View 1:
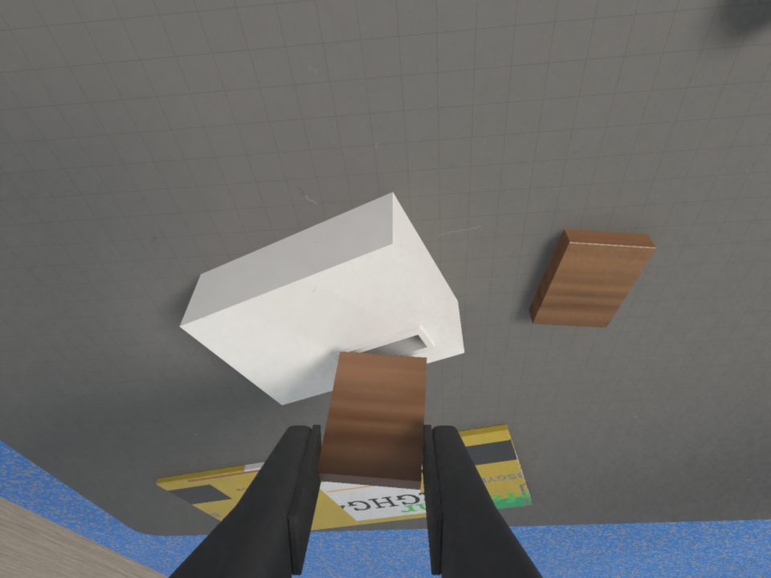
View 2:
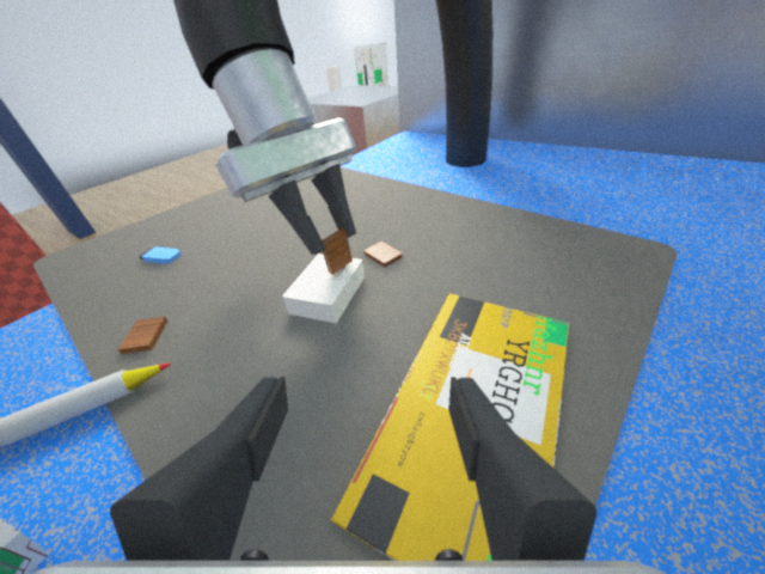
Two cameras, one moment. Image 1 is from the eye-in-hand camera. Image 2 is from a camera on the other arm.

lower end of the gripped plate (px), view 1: x=383, y=359
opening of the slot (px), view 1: x=383, y=353
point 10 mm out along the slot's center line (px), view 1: x=383, y=381
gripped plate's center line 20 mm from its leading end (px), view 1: x=376, y=422
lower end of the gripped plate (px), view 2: x=340, y=266
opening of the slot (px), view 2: x=341, y=269
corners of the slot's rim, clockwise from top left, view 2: x=343, y=261, x=349, y=261, x=338, y=277, x=332, y=276
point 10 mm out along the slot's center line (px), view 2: x=339, y=260
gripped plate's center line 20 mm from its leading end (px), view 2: x=336, y=250
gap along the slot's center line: 2 mm
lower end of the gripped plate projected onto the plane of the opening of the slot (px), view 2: x=341, y=269
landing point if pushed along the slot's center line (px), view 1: x=383, y=353
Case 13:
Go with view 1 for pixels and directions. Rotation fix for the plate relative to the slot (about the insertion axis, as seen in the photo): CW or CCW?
CCW
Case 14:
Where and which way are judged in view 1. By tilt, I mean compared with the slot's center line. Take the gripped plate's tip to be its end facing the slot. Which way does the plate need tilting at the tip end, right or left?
Left
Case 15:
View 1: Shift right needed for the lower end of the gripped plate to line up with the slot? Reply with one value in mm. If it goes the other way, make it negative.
0
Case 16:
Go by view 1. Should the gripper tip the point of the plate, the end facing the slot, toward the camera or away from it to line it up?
Away from it
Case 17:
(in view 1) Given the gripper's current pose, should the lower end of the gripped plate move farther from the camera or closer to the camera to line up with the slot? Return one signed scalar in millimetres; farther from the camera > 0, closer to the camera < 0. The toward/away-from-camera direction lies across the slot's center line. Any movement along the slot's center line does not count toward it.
0
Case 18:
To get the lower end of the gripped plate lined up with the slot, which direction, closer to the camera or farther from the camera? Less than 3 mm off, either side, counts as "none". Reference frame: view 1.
none
